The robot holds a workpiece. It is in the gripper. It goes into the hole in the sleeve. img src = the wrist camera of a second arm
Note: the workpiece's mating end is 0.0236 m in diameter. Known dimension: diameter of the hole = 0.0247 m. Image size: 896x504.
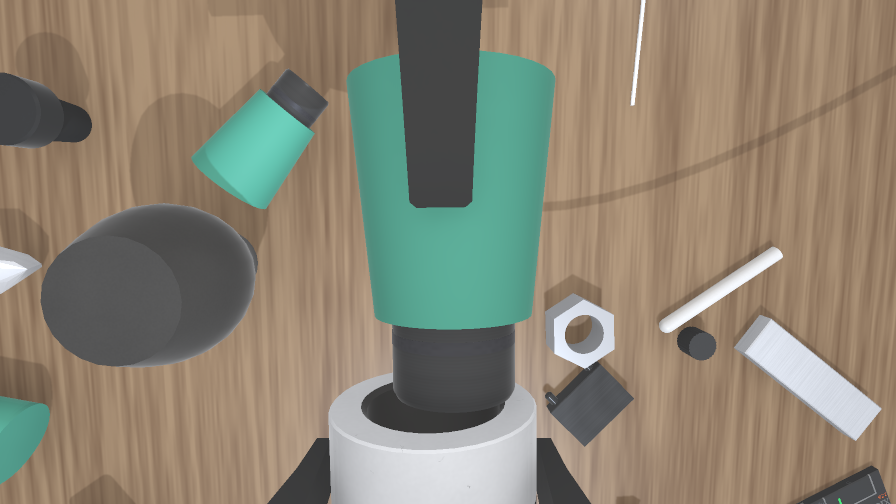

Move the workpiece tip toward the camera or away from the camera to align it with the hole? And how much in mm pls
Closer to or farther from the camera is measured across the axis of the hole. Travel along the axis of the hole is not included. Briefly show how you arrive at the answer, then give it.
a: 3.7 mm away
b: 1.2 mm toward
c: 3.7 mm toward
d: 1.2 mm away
Tip at (454,390), hole at (433,400)
Gap along the axis ≈ 0.5 mm
Pushed straight in, it lands at (454,392)
Its miss has a component of 7.4 px away from the camera
Scale that way ≈ 2.02 px/mm
Offset = 7.4 / 2.02 = 3.7 mm
So: c
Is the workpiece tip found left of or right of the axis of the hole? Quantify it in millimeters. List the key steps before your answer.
Tip at (454,390), hole at (433,400)
Gap along the axis ≈ 0.5 mm
Pushed straight in, it lands at (454,392)
Its miss has a component of 20.7 px right
Scale that way ≈ 5.24 px/mm
Offset = 20.7 / 5.24 = 4.0 mm
So: 4.0 mm right
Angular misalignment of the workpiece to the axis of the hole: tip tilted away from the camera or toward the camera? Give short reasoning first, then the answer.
If it were straight, the workpiece would be seen about 69° from end-on
It's seen about 71° from end-on
Its back end leans 71 - 69 = 2° away from the camera, so its tip points toward the camera
So: Toward
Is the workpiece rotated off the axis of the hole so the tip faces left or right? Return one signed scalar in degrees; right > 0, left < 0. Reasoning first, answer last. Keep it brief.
Tip at (454,390)
30 mm back along its center line: (452,236)
If it were straight, that would be at (452,236)
The difference has a component of 0.5 px right
At about 5.23 px/mm, that's 0.5 / 5.23 = 0.1 mm
Its back end leans asin(0.1 / 30) = 0° that way
So: 0
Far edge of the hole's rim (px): (434,377)
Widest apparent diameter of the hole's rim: 133 px
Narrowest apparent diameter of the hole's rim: 53 px
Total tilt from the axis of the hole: 2 deg
